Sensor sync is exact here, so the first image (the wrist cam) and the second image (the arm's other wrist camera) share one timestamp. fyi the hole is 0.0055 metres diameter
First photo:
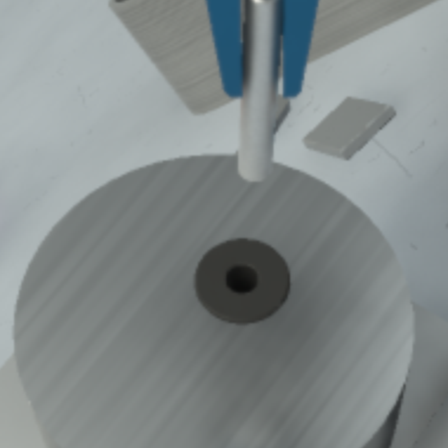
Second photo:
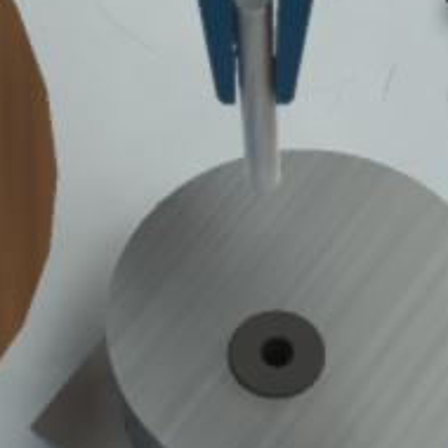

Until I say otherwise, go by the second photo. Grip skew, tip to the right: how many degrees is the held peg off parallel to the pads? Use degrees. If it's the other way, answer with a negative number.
2

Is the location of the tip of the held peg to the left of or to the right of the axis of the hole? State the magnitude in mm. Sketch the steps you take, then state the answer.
Tip at (263, 180), hole at (276, 351)
Gap along the axis ≈ 38.7 mm
Pushed straight in, it lands at (262, 320)
Its miss has a component of 15.0 px to the left
Scale that way ≈ 5.99 px/mm
Offset = 15.0 / 5.99 = 2.5 mm
Answer: 2.5 mm left

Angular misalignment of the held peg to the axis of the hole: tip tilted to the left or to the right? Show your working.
Tip at (263, 180)
30 mm back along its center line: (254, 27)
If it were straight, that would be at (264, 27)
The difference has a component of 10.4 px to the left
At about 8.39 px/mm, that's 10.4 / 8.39 = 1.2 mm
Its rear end leans asin(1.2 / 30) = 2° that way, so its tip points to the right
Answer: Right

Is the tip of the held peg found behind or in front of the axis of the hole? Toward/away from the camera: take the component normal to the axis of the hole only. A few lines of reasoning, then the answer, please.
The second photo: tip at (263, 180), hole at (276, 351)
The first photo: tip at (254, 168), hole at (242, 278)
Let g be the gap along the axis, d the offset away from the second photo's camera, and s the offset to the right in the second photo
s ≈ -2.5 mm
In the second photo it looks 23.8 mm out along the axis: 0.48 g + 0.88 d + 0.01 s = 23.8
In the first photo it looks 15.1 mm out along the axis: 0.52 g - 0.85 d + 0.04 s = 15.1
Solving: g = 38.8 mm, d = 5.9 mm
Answer: Behind
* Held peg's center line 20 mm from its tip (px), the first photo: (260, 72)
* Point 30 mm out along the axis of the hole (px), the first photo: (239, 170)
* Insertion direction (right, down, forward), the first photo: [0.00, 0.36, 0.93]
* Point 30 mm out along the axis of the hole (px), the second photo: (279, 251)
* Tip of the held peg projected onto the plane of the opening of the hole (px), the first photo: (256, 309)

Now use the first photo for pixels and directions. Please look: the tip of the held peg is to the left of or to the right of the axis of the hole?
Right

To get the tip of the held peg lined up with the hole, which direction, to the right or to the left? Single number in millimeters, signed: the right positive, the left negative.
-2.3

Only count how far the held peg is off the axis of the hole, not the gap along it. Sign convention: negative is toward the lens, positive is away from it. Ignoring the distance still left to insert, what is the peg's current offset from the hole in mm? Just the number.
-6.1

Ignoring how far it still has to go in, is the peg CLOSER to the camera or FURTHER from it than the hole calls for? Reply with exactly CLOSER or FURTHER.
CLOSER

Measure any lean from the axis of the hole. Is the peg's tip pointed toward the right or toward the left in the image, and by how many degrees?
Toward the left, 2°

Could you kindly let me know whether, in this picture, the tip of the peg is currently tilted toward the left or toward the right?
The tip is tilted toward the left.
